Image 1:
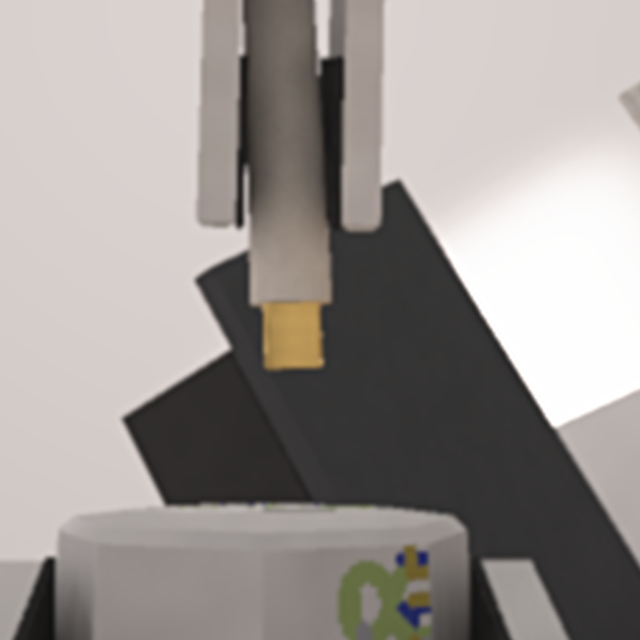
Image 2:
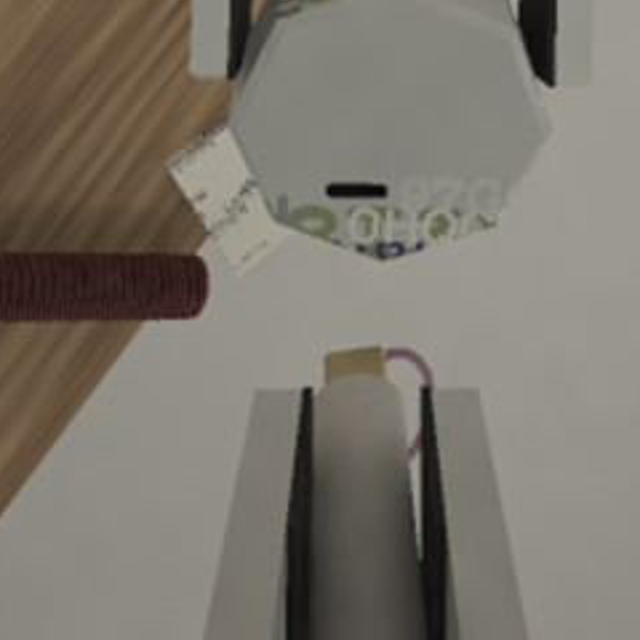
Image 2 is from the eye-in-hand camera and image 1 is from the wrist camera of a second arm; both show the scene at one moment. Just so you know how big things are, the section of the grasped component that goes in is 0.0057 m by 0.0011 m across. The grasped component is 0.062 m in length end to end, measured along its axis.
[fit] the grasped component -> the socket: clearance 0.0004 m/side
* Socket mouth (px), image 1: (299, 510)
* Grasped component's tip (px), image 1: (294, 367)
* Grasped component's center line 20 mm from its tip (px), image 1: (285, 165)
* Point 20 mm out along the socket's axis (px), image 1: (296, 273)
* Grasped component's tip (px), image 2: (354, 353)
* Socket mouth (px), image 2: (356, 190)
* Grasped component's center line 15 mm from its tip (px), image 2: (361, 499)
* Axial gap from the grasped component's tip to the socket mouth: 12.1 mm
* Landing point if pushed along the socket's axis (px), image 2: (354, 262)
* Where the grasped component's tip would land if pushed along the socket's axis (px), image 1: (295, 503)
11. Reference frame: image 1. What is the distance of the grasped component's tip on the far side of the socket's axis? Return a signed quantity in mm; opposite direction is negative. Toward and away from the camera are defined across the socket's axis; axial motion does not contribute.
8.7
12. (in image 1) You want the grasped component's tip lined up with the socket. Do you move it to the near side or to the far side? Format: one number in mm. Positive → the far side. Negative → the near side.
-8.7
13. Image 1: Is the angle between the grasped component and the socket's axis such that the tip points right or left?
Right
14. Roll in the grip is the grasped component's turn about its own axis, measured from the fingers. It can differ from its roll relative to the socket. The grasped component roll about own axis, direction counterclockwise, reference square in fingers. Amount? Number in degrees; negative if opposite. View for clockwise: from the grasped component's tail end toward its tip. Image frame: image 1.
7
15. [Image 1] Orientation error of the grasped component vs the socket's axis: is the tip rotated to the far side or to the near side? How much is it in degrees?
1° to the far side
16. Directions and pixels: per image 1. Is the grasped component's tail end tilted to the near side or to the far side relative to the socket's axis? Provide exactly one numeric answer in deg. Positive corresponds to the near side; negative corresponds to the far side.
1
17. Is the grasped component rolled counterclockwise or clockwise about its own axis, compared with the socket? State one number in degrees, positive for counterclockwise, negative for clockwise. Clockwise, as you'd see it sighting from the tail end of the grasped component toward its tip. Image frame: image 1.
9
